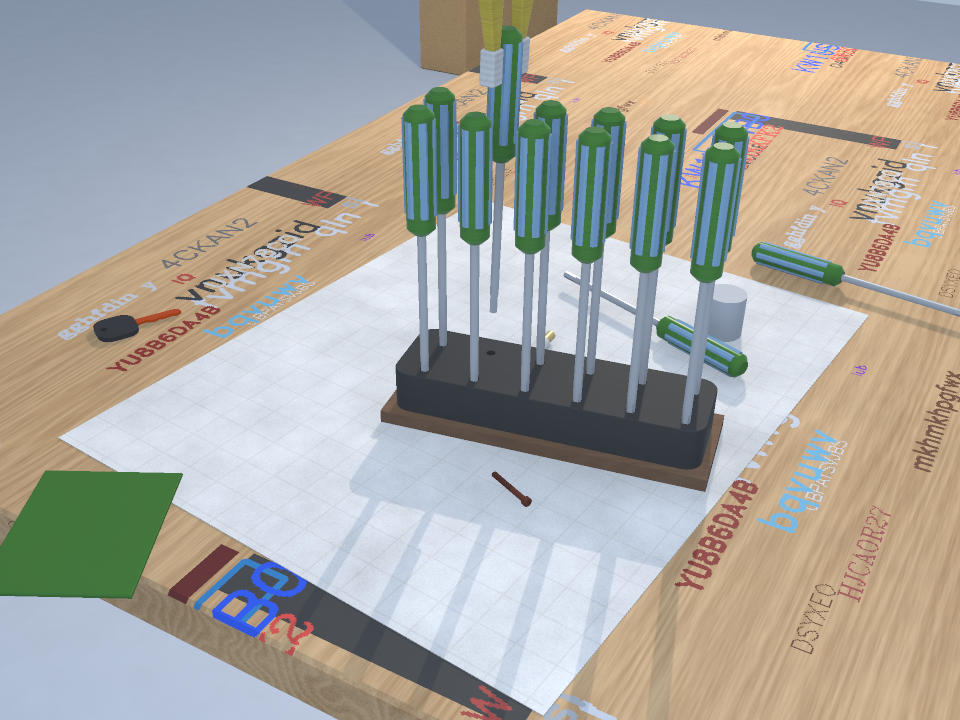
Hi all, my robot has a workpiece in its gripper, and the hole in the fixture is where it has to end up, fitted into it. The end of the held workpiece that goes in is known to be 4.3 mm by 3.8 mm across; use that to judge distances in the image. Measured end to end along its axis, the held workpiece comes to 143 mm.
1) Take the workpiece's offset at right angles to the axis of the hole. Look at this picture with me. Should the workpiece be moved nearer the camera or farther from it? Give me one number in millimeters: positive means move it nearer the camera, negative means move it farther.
-2.4 mm

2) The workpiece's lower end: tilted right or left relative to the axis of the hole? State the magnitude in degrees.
2° left

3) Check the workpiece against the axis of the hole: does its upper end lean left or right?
Right

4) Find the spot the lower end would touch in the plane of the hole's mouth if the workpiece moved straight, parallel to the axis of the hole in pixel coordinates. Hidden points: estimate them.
(492, 355)

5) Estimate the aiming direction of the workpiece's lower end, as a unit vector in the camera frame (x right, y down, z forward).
[-0.03, 0.84, 0.54]

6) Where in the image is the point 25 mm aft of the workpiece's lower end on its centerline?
(495, 267)

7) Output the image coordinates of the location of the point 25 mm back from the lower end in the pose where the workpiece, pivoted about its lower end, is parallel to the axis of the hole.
(494, 267)

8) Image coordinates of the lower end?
(493, 311)

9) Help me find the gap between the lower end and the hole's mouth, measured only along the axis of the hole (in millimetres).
26.4

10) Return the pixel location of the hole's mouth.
(490, 352)

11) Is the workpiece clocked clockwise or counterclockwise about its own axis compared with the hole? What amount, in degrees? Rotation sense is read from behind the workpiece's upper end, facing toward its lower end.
Can't tell exactly from this view: probably between 59° clockwise and 6° clockwise. I'd look again from closer, or from another side.

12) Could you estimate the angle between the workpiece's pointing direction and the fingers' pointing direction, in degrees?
0
